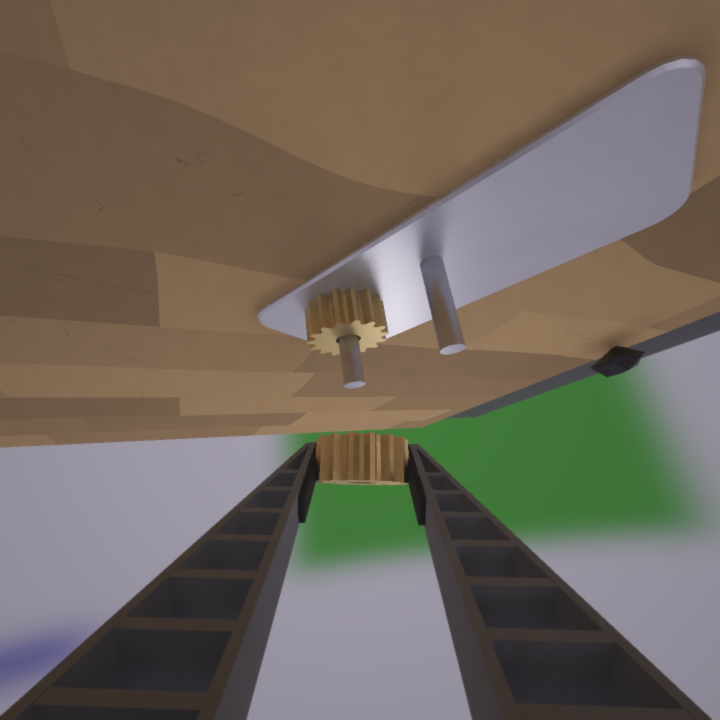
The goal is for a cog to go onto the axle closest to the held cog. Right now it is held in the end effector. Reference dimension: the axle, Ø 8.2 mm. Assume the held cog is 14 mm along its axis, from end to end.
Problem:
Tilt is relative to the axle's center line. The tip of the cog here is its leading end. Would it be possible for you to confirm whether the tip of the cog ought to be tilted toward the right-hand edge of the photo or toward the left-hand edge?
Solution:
It ought to be tilted toward the left-hand edge.
